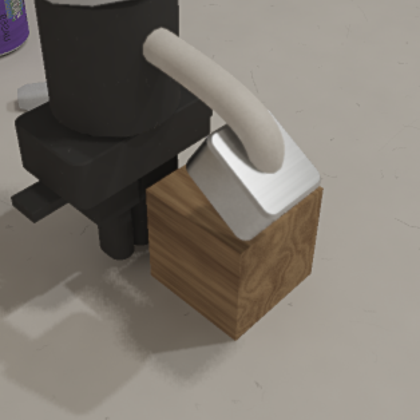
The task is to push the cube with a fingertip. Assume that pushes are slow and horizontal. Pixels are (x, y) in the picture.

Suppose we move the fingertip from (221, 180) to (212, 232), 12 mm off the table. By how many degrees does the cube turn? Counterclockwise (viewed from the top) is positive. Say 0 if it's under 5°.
0
